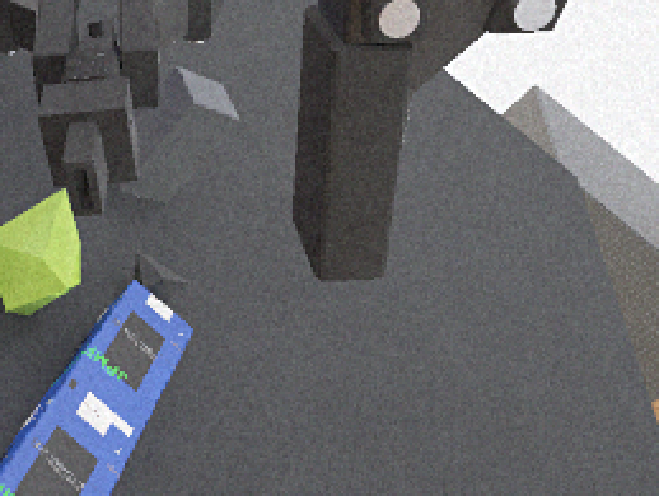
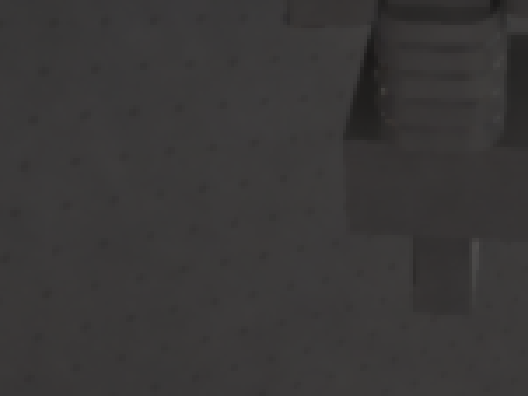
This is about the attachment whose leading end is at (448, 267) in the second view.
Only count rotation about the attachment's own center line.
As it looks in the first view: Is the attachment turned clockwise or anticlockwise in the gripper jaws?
anticlockwise
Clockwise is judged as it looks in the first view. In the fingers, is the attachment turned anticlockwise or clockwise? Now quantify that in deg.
5° anticlockwise
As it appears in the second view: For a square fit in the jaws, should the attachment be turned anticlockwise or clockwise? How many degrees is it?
5° anticlockwise
